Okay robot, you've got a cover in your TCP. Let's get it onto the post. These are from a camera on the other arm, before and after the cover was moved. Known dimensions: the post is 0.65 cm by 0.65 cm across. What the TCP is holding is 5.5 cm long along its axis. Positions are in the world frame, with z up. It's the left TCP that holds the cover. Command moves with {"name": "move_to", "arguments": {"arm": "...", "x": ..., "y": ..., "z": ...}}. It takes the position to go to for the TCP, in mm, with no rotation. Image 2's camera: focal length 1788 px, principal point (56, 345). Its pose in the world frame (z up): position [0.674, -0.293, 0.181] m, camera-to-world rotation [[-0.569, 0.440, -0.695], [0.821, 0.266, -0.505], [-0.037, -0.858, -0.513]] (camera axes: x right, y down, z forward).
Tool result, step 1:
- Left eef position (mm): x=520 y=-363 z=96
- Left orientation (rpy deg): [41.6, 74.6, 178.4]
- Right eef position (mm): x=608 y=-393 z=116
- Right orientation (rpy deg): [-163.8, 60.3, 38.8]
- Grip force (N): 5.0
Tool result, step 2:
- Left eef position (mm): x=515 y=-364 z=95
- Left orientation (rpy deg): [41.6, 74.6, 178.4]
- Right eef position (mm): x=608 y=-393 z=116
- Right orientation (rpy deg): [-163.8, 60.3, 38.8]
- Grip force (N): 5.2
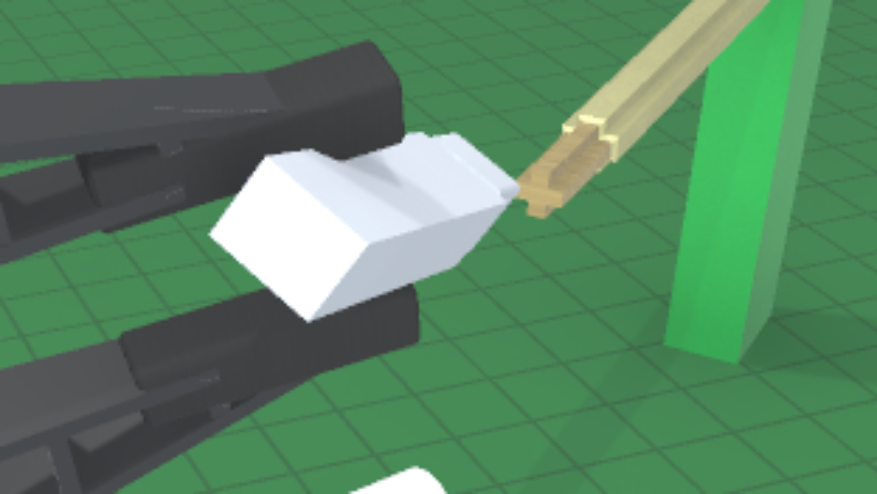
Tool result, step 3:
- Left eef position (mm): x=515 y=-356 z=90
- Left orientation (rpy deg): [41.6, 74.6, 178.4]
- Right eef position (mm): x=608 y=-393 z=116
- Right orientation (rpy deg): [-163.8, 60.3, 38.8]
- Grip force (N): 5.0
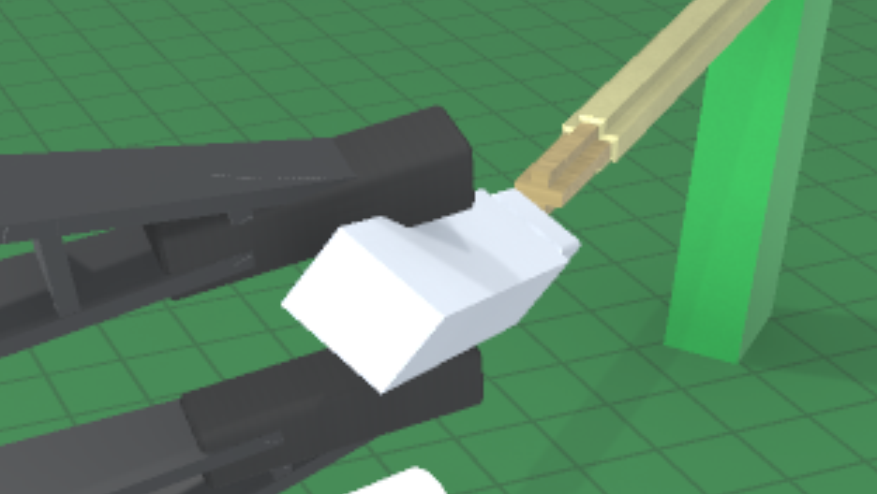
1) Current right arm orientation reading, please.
[-163.8, 60.3, 38.8]
